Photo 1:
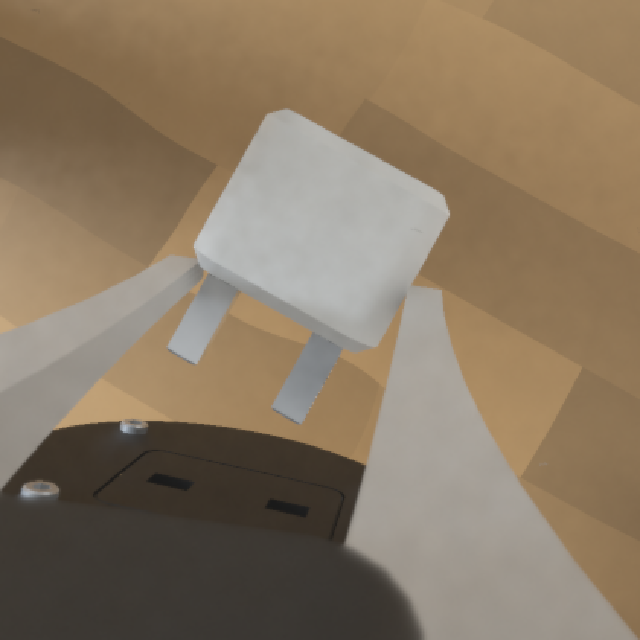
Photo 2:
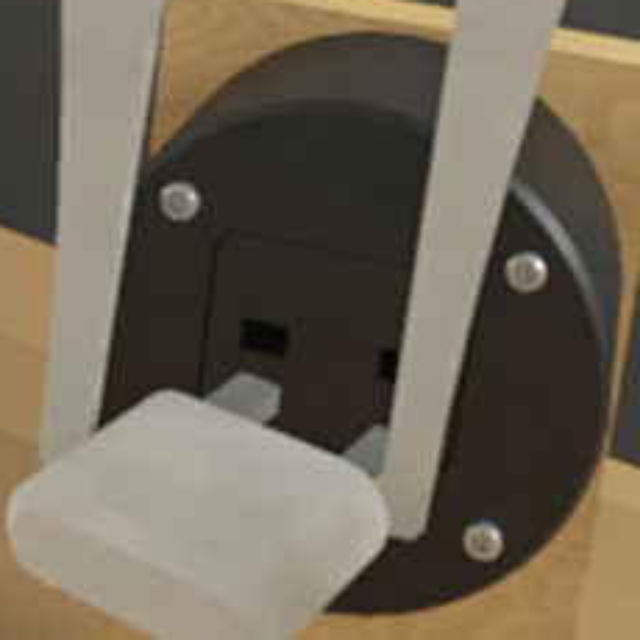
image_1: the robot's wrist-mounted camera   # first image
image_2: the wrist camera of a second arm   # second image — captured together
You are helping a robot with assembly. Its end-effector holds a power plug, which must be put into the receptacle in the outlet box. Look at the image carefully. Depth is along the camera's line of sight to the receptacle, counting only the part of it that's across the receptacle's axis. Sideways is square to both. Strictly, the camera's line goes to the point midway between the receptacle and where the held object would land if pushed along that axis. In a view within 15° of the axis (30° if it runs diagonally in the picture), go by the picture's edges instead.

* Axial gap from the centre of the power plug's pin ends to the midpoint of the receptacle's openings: 19.5 mm
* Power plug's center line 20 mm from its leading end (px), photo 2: x=253, y=477
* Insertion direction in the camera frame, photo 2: [0.21, -0.17, 0.96]
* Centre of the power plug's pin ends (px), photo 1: x=234, y=386
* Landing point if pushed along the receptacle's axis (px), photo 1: x=211, y=490
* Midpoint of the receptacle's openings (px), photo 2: x=333, y=352
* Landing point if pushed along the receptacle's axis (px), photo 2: x=353, y=357
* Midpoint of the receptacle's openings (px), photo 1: x=229, y=494
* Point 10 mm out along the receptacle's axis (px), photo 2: x=319, y=382
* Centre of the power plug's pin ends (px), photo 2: x=327, y=417
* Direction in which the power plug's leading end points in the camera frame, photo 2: [0.48, -0.13, 0.87]
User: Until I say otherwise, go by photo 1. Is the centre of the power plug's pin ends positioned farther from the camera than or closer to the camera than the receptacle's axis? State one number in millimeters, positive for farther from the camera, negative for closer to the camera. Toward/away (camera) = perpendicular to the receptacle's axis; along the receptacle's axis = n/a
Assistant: +0.5
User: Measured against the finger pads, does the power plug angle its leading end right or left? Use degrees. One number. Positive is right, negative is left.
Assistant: -22
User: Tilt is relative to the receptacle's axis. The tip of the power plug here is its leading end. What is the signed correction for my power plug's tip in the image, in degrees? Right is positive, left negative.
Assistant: 17°
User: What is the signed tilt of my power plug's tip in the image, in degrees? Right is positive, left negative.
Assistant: -17°
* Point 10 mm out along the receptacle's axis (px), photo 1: x=240, y=440
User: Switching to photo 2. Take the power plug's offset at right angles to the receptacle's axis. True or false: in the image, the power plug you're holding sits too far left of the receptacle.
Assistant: False
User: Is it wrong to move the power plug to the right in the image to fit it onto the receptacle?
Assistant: Yes
